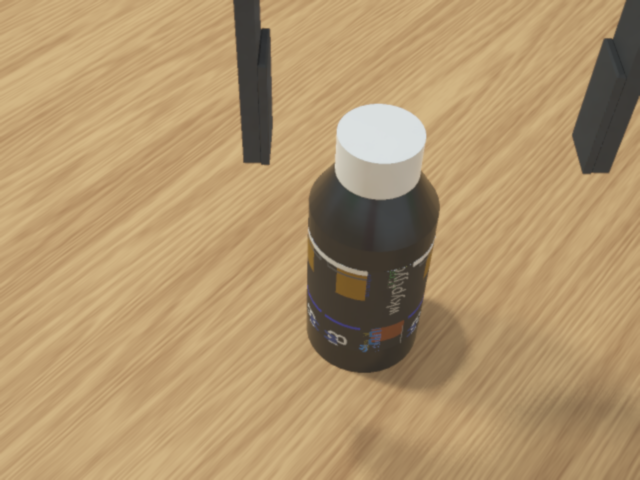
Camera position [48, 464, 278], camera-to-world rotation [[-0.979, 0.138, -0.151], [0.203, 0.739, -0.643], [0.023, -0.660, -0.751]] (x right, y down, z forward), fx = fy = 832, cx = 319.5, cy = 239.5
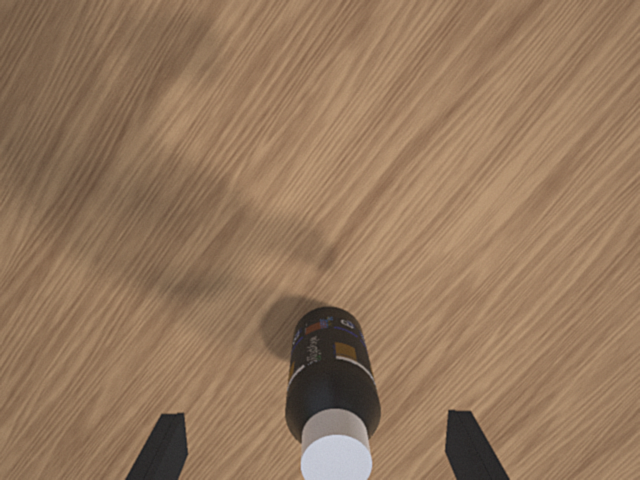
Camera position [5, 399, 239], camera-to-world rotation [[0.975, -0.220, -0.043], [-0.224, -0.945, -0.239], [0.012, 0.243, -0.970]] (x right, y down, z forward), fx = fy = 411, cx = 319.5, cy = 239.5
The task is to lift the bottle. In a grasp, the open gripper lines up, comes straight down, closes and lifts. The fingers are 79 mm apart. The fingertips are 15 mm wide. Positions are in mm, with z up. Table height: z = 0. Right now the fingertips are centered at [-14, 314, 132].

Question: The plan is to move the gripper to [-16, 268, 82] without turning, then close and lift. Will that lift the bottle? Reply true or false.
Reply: true

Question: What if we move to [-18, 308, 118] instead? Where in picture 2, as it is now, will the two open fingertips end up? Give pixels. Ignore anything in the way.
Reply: [192, 420] and [423, 417]

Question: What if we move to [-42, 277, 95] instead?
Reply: [176, 457] and [366, 455]

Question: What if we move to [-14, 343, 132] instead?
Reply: [156, 348] and [430, 345]
